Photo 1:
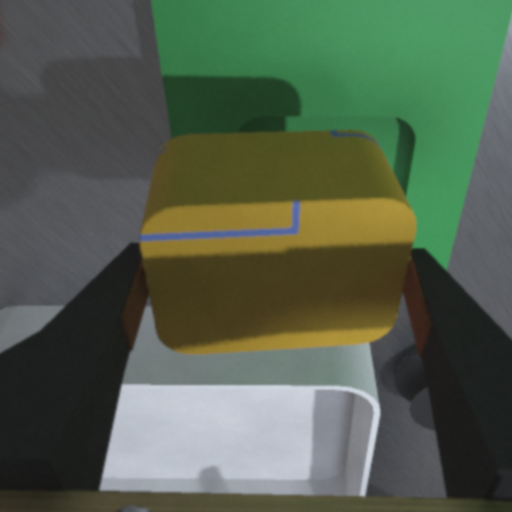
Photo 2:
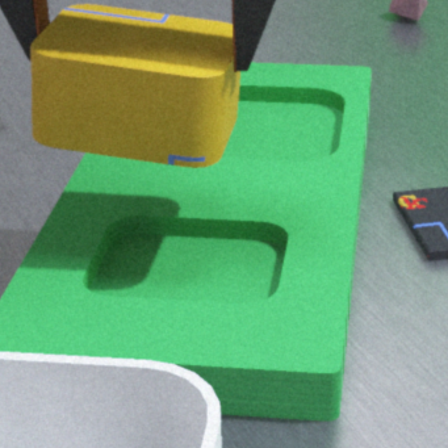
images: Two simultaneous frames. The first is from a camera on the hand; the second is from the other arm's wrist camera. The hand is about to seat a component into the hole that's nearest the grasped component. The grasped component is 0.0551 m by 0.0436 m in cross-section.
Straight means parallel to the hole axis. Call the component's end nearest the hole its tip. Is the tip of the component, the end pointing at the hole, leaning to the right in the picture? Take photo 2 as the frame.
No
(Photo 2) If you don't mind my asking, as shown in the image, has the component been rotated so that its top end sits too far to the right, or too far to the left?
Its top end sits 6° too far to the right.
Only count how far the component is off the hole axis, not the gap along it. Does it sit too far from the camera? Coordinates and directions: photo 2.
Yes.
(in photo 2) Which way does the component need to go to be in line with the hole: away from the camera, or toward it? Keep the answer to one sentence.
It needs to go toward the camera.
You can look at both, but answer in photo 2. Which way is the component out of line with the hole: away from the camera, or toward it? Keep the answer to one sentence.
It is out of line away from the camera.
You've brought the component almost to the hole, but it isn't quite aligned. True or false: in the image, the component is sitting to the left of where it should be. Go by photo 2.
True
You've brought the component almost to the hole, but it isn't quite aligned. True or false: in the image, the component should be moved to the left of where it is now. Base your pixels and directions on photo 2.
False
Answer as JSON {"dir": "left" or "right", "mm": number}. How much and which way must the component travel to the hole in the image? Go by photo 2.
{"dir": "right", "mm": 13}
